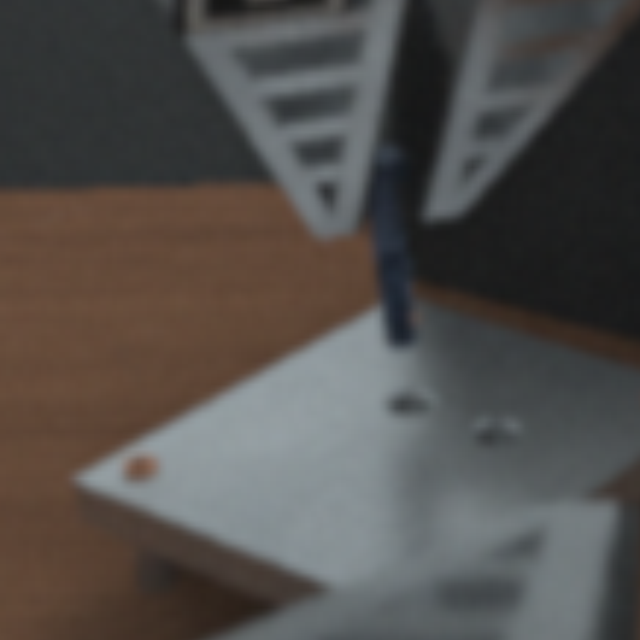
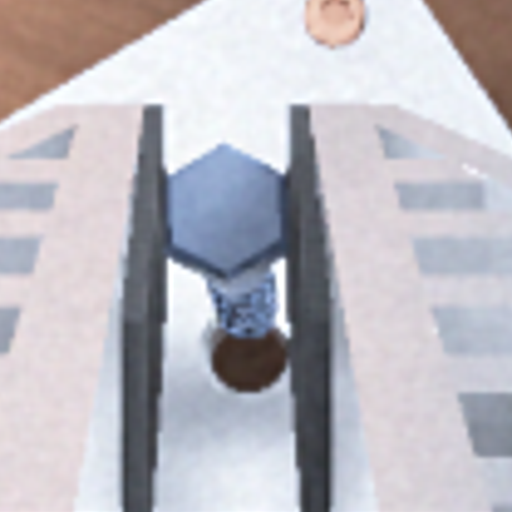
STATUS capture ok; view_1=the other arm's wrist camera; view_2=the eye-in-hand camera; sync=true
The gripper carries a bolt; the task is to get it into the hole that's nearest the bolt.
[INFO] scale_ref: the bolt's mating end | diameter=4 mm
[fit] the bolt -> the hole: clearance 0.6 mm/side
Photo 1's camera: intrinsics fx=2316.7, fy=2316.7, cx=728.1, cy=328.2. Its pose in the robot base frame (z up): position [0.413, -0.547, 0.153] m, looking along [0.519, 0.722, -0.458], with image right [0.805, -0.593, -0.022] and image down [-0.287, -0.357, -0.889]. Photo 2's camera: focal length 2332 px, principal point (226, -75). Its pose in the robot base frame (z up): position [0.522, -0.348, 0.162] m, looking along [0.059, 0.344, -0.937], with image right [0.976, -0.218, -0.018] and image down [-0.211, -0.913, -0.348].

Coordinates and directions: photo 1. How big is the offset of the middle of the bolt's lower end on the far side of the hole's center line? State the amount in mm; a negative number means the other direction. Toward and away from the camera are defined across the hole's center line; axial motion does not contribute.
1.2
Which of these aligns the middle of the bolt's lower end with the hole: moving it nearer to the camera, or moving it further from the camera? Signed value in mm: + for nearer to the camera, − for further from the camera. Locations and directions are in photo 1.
1.2
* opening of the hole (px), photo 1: (410, 402)
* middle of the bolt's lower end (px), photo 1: (401, 342)
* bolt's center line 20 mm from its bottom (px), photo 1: (381, 192)
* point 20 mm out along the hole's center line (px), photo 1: (395, 255)
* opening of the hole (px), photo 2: (248, 350)
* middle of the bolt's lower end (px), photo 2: (247, 306)
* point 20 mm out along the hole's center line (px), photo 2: (245, 284)
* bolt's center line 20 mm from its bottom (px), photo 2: (229, 230)
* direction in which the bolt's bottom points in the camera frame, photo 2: [0.05, 0.35, 0.94]
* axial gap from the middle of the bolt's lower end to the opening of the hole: 7.8 mm
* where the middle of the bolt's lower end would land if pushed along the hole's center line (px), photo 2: (248, 331)
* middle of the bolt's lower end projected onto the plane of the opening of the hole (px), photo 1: (407, 398)
